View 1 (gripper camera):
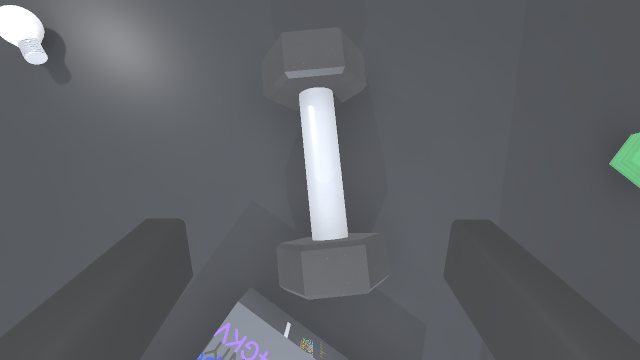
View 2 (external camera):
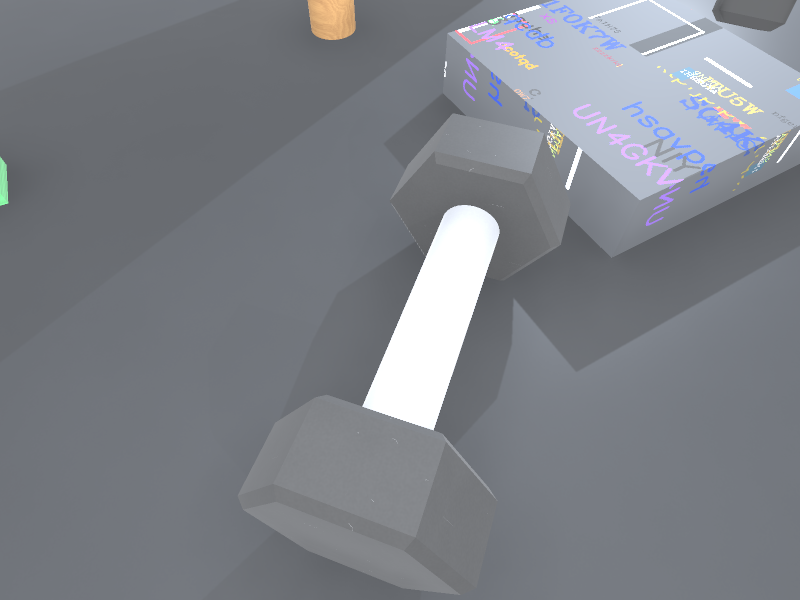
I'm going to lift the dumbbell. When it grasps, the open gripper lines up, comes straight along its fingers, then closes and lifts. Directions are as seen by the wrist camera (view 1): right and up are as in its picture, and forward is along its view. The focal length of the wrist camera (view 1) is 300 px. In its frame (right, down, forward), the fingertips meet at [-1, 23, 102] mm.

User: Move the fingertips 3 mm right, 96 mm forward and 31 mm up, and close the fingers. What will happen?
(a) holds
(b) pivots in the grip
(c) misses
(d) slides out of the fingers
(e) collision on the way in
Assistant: d
